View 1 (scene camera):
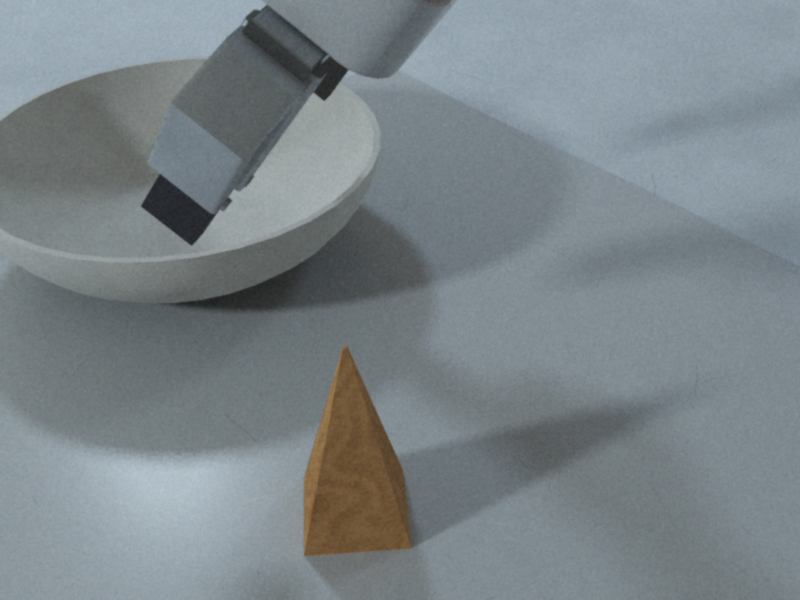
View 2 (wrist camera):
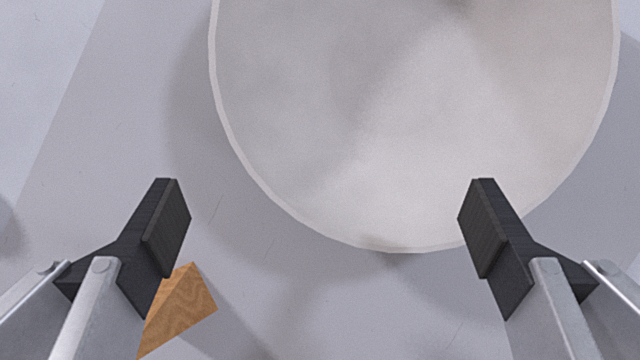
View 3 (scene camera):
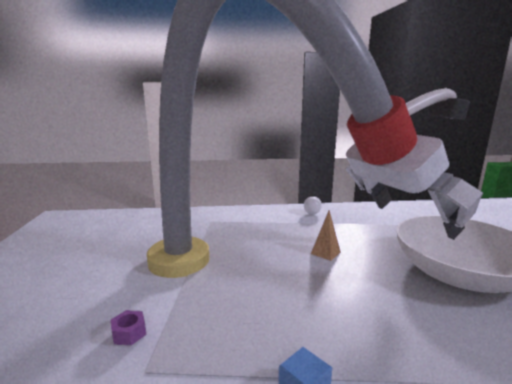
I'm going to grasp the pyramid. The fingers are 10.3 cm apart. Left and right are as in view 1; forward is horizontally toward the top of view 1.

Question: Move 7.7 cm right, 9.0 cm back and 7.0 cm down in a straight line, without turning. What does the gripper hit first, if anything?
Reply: The pyramid
